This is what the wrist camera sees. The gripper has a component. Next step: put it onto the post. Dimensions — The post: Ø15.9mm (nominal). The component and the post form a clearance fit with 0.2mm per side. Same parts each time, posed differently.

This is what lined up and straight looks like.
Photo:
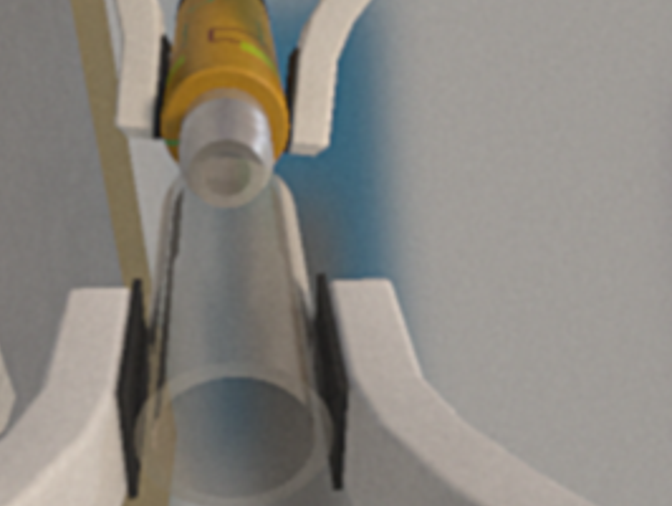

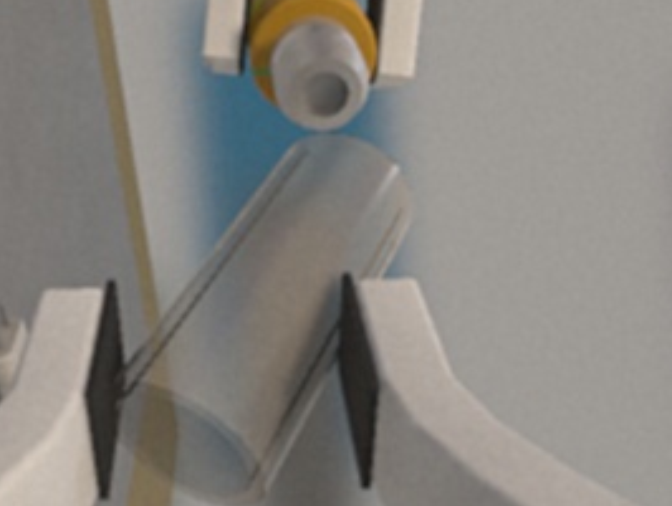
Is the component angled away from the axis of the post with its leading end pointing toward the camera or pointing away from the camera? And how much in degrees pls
3° toward
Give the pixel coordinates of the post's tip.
(325, 94)
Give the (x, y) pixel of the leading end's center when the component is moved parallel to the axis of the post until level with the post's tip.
(326, 123)
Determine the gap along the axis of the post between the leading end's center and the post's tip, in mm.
24.2

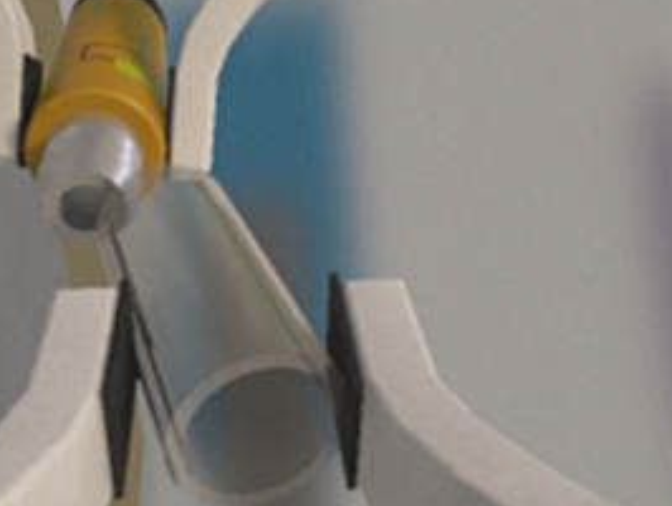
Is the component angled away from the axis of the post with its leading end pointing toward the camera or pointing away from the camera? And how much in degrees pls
3° away
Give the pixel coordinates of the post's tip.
(85, 208)
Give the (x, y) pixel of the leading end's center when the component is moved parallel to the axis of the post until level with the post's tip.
(164, 213)
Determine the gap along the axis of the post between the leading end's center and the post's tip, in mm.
3.5
